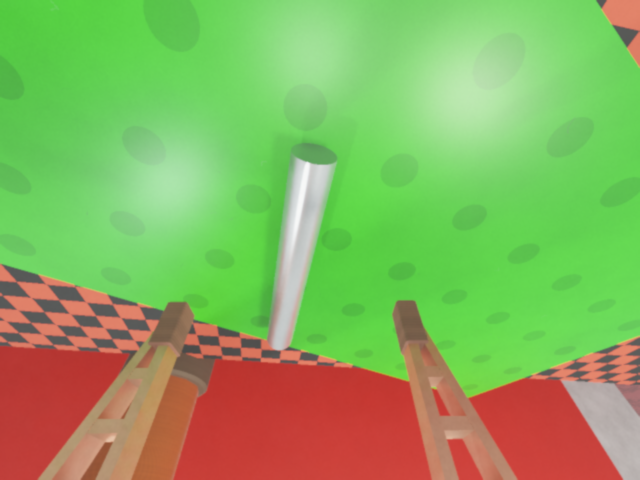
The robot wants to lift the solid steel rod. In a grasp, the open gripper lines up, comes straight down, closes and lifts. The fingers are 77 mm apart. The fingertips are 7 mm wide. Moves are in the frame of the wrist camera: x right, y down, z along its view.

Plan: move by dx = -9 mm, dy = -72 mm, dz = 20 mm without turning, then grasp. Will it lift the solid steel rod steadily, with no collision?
No

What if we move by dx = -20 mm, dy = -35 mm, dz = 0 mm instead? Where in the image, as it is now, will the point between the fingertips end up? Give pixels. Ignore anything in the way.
(240, 217)

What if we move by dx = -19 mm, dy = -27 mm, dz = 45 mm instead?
(267, 238)
